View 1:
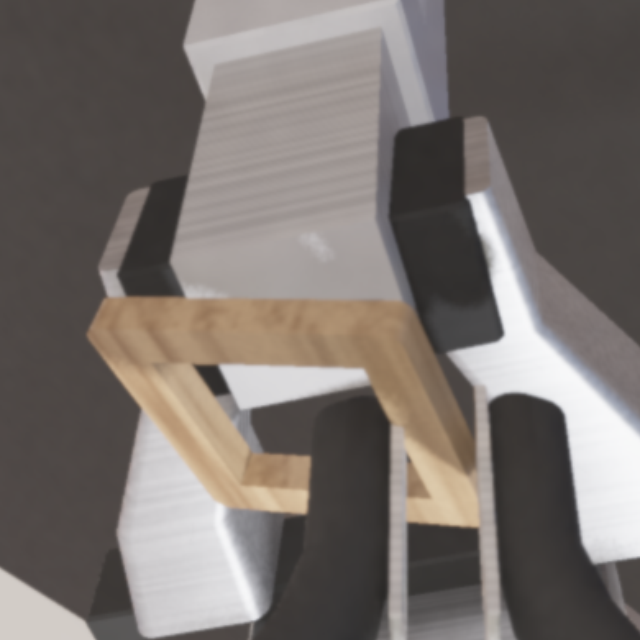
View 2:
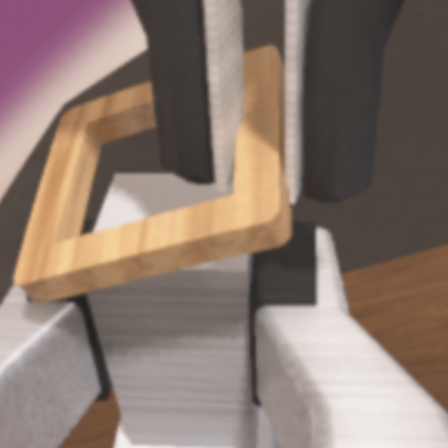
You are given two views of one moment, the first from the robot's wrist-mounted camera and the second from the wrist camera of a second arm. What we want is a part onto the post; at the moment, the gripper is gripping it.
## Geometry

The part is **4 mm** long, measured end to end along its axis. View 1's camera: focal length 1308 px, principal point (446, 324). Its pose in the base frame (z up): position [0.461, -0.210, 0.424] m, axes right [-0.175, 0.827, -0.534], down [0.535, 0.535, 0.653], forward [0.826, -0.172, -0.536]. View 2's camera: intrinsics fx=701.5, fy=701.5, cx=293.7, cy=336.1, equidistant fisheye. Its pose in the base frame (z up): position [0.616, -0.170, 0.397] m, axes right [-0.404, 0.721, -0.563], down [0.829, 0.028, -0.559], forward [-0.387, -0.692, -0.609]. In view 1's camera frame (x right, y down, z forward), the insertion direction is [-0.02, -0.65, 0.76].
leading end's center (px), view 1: (308, 398)
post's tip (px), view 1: (303, 320)
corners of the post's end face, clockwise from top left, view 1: (170, 262), (375, 219), (427, 374), (240, 409)
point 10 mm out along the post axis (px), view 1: (297, 387)
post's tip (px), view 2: (174, 217)
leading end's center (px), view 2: (164, 176)
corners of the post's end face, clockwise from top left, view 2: (115, 174), (257, 173), (246, 270), (80, 268)
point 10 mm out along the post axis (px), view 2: (166, 154)
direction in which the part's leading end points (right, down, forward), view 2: [0.29, 0.53, 0.80]
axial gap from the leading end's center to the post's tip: 0.9 cm
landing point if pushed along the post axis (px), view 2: (171, 231)
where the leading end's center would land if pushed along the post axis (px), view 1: (313, 341)

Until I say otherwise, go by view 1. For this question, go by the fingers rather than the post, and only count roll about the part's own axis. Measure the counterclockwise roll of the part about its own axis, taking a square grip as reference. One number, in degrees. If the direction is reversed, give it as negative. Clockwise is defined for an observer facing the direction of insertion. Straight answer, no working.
16

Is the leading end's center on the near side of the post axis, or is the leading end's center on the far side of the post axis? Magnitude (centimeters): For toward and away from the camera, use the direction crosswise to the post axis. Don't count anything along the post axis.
far side, 0.3 cm

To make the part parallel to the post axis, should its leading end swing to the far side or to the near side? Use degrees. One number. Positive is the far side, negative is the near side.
15

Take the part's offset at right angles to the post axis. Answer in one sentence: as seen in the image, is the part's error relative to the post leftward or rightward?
Its error is rightward.

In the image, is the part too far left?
No

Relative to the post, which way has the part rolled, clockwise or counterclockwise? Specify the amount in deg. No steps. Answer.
counterclockwise, 1°
